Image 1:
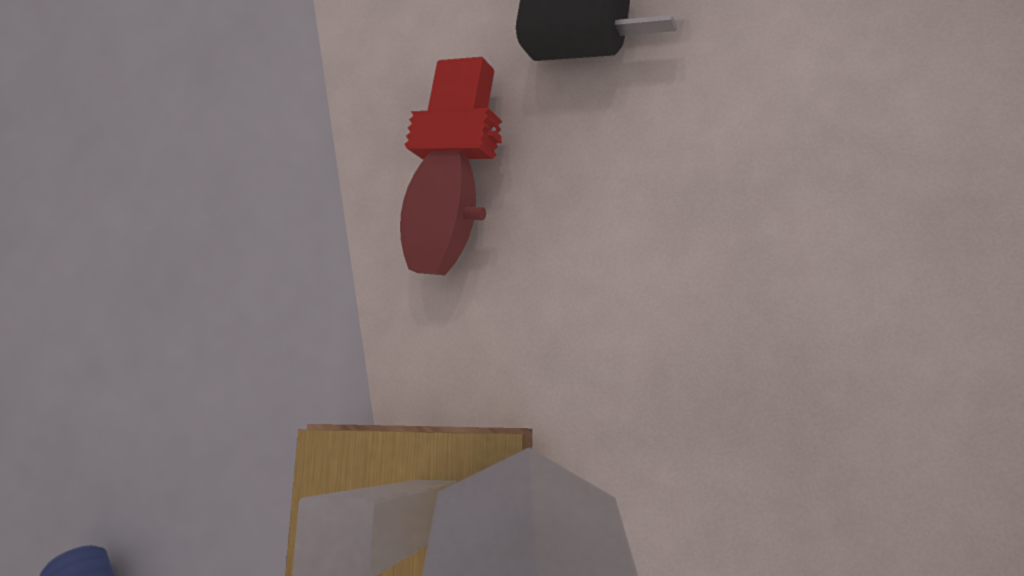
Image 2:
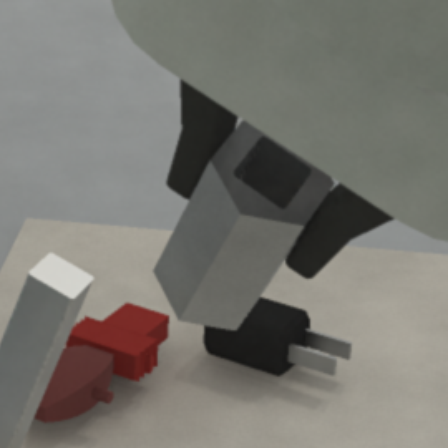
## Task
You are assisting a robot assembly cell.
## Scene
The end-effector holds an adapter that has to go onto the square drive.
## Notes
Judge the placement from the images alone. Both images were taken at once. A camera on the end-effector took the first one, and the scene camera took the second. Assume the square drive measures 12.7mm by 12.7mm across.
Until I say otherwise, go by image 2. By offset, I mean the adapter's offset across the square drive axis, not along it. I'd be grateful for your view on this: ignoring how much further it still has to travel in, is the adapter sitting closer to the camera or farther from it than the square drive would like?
closer
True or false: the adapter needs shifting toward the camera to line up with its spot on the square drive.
False
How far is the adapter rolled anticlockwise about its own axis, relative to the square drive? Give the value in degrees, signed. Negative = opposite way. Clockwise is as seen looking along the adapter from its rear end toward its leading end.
-2
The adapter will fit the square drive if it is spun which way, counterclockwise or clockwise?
counterclockwise
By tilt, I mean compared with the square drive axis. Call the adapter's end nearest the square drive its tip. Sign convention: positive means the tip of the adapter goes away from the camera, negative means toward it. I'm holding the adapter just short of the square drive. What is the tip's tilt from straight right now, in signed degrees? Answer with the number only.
26
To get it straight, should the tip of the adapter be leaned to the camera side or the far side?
Lean it 26° to the camera side.
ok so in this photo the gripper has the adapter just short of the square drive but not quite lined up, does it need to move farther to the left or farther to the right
farther to the left
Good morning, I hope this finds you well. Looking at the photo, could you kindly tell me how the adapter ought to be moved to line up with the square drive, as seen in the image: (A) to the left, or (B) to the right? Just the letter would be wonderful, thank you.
A
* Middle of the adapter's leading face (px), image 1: [524, 539]
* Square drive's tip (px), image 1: [333, 539]
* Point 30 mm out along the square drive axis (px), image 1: [249, 567]
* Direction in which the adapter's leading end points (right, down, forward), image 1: [0.00, -0.22, 0.98]
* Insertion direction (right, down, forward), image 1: [0.10, 0.23, 0.97]
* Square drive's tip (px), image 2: [61, 275]
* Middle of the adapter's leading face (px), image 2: [208, 281]
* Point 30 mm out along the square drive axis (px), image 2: [104, 174]
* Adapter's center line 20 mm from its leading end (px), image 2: [233, 239]
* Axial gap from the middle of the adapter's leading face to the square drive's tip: 17.1 mm
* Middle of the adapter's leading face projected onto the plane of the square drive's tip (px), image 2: [182, 337]
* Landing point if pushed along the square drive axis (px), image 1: [533, 526]
